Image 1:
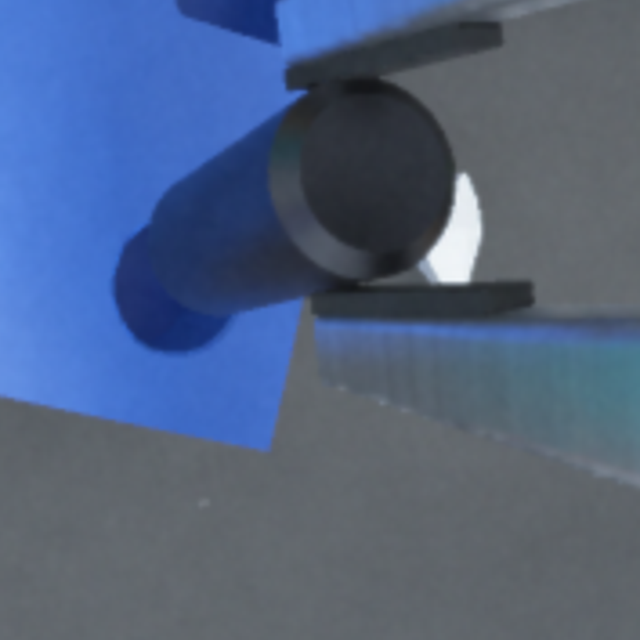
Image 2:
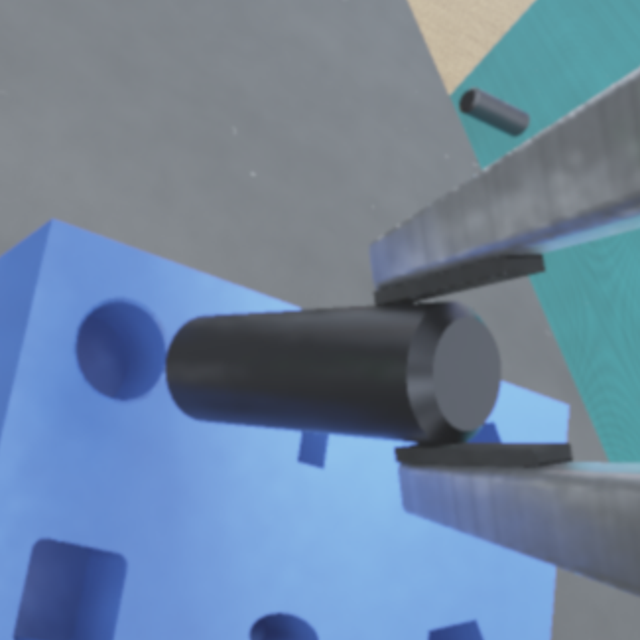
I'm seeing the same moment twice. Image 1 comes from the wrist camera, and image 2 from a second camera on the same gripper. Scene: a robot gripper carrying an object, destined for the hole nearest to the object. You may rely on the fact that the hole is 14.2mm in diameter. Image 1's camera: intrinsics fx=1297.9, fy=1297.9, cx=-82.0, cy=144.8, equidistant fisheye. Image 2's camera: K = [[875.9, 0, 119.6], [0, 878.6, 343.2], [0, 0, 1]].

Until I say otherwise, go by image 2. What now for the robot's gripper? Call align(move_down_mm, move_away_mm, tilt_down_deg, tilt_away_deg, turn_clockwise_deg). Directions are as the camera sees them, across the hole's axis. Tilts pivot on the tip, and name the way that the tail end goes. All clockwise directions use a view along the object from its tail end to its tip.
align(-4.8, -2.1, -9, -7, 0)
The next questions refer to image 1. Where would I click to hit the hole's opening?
(179, 284)
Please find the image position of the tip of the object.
(214, 244)
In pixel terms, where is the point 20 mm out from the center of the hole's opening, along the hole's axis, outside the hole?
(267, 290)
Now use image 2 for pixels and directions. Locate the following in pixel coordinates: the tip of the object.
(199, 368)
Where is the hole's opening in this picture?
(123, 350)
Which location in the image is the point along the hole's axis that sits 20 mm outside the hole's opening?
(194, 329)
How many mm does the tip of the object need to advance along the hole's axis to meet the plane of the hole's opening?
15.6 mm
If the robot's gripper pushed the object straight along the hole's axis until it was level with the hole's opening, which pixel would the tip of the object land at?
(144, 380)
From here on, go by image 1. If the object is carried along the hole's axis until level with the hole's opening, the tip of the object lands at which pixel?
(150, 244)
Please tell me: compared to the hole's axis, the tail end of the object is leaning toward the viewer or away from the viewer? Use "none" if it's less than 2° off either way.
Toward
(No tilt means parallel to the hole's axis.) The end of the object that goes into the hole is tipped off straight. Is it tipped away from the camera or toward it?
away
